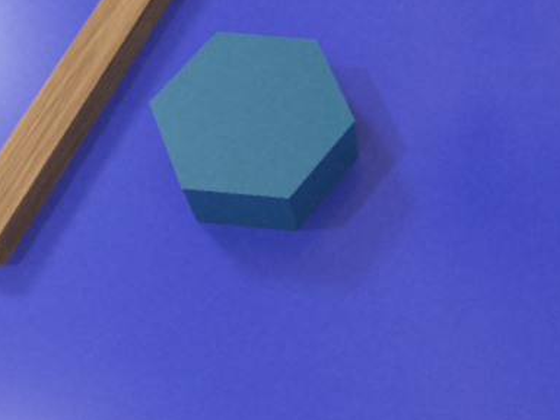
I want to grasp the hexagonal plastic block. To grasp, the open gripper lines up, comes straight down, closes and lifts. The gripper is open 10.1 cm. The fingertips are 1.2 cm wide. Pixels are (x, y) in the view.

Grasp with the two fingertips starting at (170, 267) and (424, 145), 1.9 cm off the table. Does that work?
No.
